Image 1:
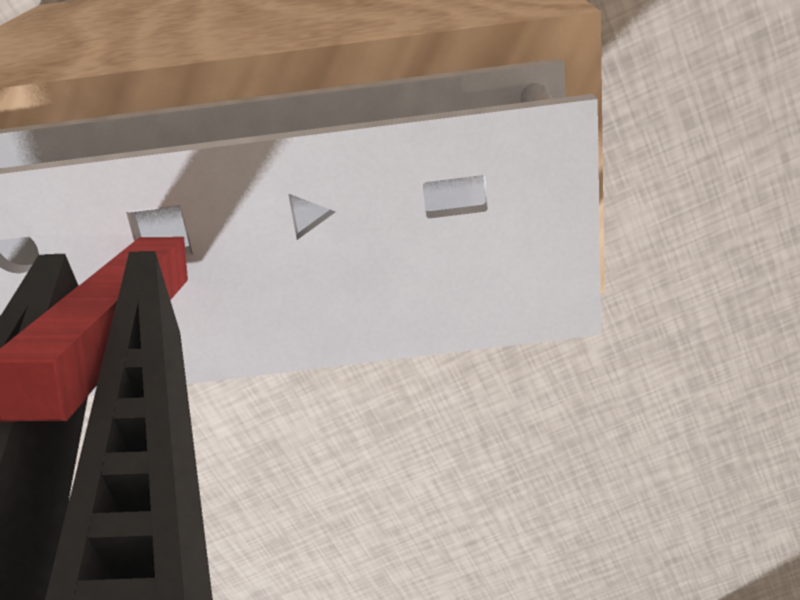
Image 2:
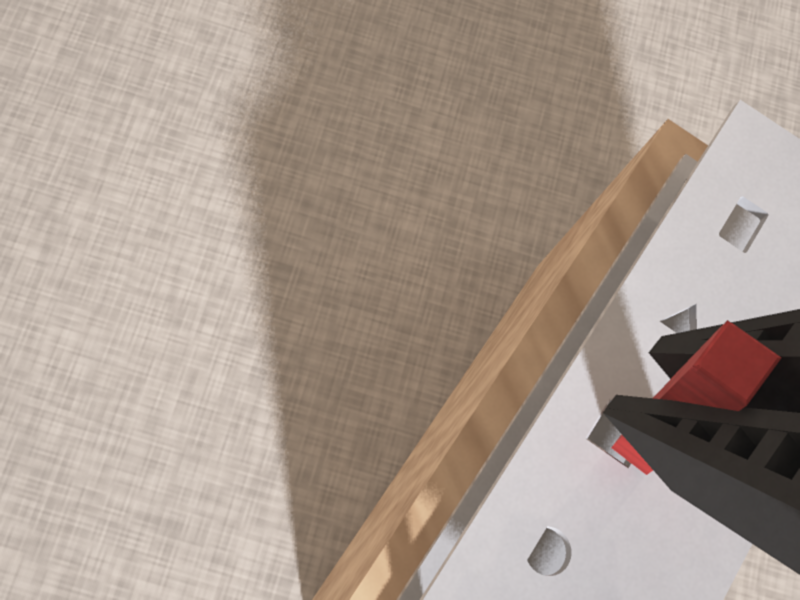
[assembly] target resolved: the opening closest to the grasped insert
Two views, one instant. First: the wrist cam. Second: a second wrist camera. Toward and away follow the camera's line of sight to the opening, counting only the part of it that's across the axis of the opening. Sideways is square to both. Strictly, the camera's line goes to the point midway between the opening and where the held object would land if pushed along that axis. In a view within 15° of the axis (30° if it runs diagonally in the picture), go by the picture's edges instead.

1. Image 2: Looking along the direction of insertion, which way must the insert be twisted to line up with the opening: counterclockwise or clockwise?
counterclockwise
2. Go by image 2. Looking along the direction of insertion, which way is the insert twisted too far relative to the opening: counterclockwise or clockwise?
clockwise
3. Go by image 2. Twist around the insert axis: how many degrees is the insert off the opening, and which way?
6°, clockwise
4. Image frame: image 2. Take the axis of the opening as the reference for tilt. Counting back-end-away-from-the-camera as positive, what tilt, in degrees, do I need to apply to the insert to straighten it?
8 degrees
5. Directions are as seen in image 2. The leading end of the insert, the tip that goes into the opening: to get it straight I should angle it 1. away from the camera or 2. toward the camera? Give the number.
2
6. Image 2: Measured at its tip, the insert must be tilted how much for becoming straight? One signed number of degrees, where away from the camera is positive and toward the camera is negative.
-8°
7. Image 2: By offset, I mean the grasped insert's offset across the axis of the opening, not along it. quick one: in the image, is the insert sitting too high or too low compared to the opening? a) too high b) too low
b
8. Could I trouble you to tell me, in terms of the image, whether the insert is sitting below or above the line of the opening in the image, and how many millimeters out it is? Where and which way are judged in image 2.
Below, 3 mm
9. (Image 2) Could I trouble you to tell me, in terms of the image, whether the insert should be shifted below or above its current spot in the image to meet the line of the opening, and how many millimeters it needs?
Above, 3 mm
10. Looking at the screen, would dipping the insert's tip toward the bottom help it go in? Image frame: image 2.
No
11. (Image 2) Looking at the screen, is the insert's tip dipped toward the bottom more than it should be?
Yes
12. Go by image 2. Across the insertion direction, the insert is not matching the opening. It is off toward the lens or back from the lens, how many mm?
Back from the lens, 2 mm.
